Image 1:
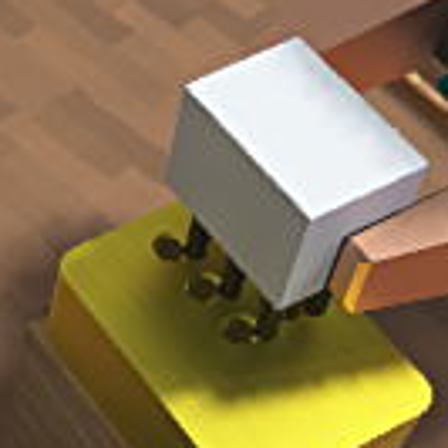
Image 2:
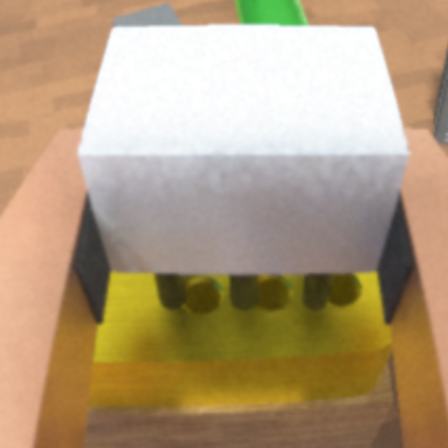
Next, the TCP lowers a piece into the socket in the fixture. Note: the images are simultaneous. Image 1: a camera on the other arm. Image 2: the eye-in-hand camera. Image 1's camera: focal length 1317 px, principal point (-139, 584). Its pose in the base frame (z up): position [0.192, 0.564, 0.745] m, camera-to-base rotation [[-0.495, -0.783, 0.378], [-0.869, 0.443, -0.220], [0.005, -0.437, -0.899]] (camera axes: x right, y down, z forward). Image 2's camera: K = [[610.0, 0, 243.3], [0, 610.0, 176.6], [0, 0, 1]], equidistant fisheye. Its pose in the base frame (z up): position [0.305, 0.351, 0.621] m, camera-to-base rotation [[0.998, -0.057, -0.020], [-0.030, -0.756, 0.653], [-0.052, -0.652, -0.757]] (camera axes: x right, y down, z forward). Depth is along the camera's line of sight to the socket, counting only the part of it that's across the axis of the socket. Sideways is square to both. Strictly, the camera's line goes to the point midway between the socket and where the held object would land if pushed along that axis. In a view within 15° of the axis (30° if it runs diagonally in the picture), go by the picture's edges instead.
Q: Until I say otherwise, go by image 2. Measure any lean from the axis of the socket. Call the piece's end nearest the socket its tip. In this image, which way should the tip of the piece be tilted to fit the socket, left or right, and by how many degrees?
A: Right, 3 degrees
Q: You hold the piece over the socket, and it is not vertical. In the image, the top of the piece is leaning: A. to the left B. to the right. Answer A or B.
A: B
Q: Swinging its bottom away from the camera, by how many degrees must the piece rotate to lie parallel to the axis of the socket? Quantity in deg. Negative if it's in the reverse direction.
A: +2
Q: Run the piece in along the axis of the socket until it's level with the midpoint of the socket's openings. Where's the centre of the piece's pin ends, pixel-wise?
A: (244, 275)
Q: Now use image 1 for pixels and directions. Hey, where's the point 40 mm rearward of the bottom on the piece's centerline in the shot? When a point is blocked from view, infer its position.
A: (302, 128)
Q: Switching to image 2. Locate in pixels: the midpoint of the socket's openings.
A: (268, 263)
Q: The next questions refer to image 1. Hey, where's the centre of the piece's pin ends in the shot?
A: (254, 279)
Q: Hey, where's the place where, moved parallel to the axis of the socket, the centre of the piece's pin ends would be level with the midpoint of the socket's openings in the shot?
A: (251, 286)
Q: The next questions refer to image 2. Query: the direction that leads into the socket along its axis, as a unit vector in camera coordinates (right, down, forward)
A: [0.05, 0.65, 0.76]
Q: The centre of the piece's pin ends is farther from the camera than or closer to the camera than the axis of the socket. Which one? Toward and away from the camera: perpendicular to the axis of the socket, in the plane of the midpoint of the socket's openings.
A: Closer
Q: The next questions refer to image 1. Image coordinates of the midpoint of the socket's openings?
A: (228, 276)
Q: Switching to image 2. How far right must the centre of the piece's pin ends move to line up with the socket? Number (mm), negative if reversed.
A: +4
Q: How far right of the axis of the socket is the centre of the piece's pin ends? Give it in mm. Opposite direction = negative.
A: -4
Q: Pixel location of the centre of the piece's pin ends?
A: (243, 269)
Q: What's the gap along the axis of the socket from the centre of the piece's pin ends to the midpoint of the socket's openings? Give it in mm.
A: 2 mm
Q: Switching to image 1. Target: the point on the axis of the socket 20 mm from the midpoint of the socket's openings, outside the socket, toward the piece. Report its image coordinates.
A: (255, 208)
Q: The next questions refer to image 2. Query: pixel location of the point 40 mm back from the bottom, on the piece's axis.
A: (243, 87)
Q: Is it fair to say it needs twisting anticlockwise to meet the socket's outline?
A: Yes
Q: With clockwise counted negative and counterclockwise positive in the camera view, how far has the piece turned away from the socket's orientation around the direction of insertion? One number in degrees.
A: -2°
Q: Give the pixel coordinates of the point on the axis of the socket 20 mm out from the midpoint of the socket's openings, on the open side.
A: (266, 192)
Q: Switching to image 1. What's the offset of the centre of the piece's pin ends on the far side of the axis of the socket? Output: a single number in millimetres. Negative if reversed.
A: -1
